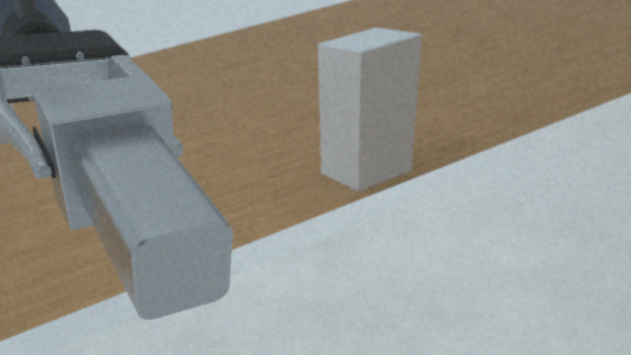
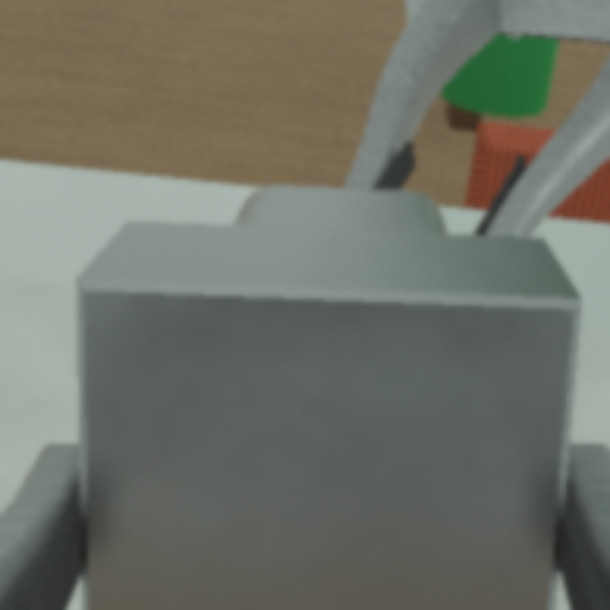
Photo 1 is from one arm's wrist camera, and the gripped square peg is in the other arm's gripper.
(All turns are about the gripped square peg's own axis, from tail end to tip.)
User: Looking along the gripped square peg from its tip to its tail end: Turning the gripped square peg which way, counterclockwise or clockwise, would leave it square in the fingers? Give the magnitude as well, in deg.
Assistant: 2 degrees clockwise
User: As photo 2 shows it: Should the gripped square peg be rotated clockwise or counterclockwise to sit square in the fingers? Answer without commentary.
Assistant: Counterclockwise
